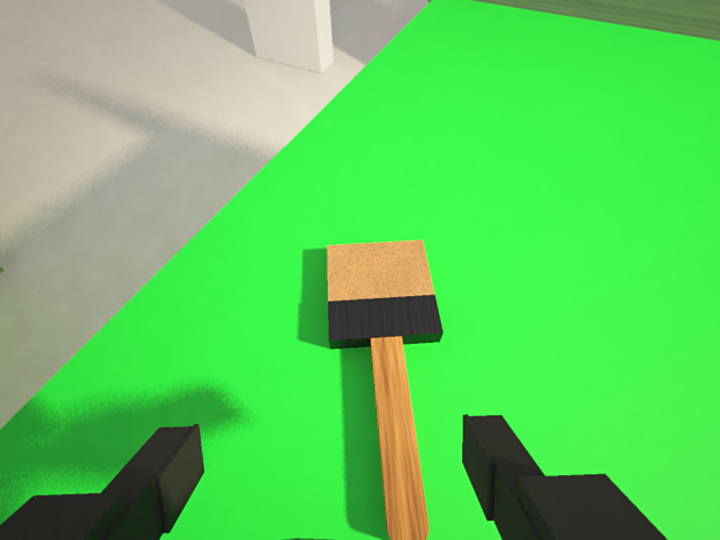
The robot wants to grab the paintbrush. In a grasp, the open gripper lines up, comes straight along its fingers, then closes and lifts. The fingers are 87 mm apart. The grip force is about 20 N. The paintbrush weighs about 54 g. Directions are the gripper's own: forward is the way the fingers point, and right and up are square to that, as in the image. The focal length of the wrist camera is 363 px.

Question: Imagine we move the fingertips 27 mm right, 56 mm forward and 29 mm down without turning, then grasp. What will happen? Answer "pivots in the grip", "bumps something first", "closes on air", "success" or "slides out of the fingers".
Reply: success
